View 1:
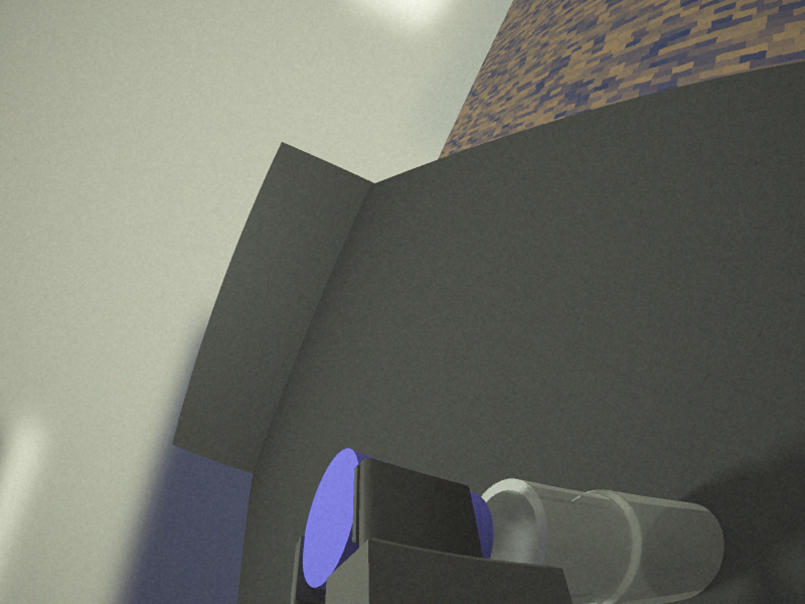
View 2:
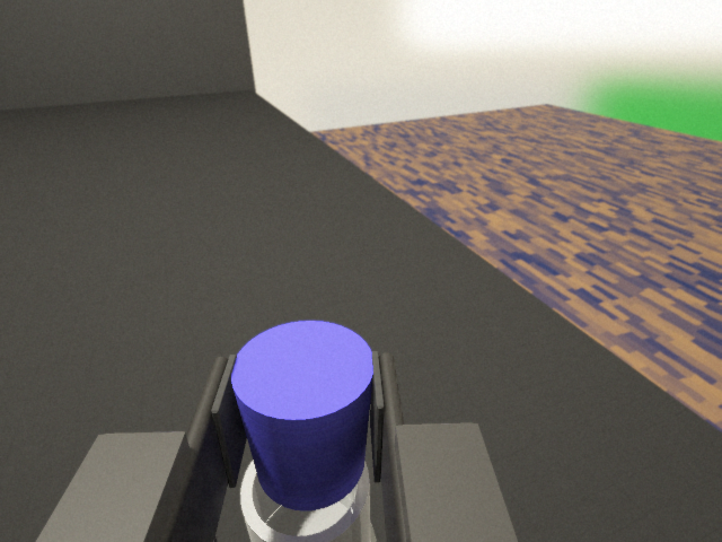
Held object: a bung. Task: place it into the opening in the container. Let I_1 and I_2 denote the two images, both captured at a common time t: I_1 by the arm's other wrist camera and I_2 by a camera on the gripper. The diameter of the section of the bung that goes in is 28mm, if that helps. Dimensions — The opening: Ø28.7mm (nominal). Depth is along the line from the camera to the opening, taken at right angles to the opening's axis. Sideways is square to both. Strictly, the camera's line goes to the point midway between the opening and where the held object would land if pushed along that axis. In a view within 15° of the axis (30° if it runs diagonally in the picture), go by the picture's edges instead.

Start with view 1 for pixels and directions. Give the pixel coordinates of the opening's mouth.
(499, 543)
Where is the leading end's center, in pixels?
(456, 545)
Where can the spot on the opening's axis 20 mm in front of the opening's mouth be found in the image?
(431, 533)
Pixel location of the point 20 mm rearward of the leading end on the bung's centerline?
(376, 529)
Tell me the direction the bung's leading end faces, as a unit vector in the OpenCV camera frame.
[0.87, 0.40, 0.29]
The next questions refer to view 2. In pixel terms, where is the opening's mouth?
(305, 481)
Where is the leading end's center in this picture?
(311, 458)
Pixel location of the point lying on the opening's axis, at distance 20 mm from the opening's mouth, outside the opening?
(298, 432)
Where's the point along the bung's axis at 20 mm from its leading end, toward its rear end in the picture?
(306, 400)
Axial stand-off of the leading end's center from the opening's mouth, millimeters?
16 mm
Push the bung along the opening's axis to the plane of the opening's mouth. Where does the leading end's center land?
(316, 496)
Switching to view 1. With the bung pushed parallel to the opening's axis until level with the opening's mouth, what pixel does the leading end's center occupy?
(510, 552)
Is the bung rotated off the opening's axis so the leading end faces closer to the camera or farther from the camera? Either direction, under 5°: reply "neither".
neither
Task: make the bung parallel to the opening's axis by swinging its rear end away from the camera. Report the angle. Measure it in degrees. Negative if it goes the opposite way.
1
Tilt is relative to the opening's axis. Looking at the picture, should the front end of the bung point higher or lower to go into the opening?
higher
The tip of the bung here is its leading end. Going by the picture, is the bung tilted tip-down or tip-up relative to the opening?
tip-down
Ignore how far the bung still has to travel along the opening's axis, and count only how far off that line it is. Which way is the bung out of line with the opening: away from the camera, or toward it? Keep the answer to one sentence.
It is out of line toward the camera.
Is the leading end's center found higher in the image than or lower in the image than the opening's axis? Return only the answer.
Lower
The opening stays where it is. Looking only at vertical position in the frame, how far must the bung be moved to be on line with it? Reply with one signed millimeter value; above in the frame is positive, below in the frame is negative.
+2 mm
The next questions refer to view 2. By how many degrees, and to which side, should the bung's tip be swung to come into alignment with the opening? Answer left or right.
2 degrees, right
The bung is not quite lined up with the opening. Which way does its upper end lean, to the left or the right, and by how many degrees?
To the right, 2°
